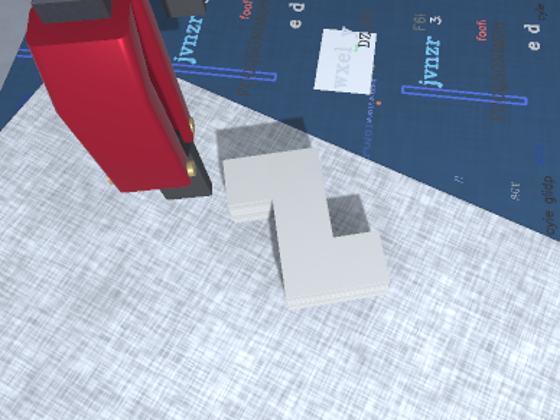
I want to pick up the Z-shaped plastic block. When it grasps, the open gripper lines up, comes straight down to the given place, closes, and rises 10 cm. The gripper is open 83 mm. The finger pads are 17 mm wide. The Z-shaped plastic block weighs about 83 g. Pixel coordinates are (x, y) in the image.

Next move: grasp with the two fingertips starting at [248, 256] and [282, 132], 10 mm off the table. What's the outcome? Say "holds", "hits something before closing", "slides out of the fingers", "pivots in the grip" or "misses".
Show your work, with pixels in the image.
Way in: clear.
The fingers overlap it by 14 mm from their tips.
Width at the pads: 36 mm
Once gripped, the pads press on it about 10° from head-on.
Weight: about 83 g
Center of mass: [303, 226], 33 mm horizontally from the middle of where it's gripped
The pads can hold that.
Answer: holds
